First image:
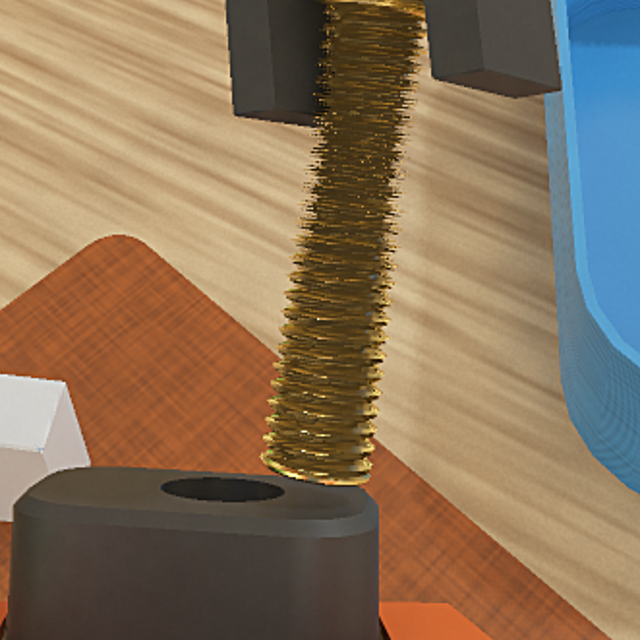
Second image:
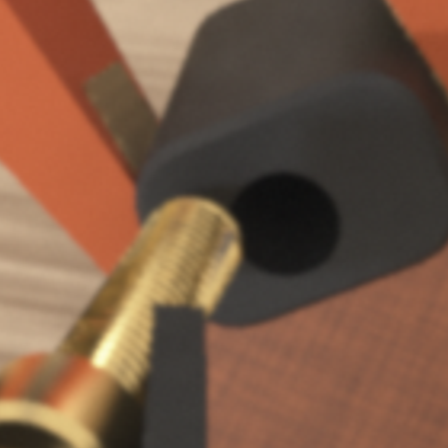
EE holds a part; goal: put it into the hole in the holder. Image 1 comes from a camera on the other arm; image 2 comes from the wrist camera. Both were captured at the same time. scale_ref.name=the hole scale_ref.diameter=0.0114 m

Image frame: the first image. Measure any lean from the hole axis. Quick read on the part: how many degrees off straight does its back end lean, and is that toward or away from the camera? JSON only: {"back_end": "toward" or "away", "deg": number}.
{"back_end": "toward", "deg": 4}
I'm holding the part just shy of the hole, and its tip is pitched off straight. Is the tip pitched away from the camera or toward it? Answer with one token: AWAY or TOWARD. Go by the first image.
AWAY
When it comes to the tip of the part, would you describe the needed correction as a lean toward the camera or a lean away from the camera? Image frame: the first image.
Toward
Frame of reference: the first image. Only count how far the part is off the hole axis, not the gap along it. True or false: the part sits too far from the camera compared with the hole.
False
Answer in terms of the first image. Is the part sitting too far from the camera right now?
No
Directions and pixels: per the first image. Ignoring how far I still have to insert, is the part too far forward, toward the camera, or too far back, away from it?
It's too far forward.
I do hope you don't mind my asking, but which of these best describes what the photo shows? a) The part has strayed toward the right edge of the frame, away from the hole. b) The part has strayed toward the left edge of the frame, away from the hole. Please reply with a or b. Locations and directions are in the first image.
a
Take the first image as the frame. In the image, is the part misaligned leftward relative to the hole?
No
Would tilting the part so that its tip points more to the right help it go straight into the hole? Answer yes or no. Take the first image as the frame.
yes
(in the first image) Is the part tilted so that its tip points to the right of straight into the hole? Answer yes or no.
no
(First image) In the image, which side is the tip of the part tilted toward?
Left
